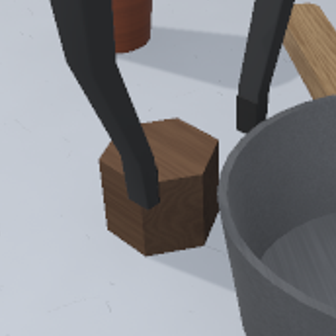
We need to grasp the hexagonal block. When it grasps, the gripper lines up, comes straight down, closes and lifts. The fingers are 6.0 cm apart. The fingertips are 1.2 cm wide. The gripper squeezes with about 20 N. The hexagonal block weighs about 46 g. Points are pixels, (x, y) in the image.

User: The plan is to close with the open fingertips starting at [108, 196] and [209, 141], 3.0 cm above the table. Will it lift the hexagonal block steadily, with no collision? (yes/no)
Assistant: yes
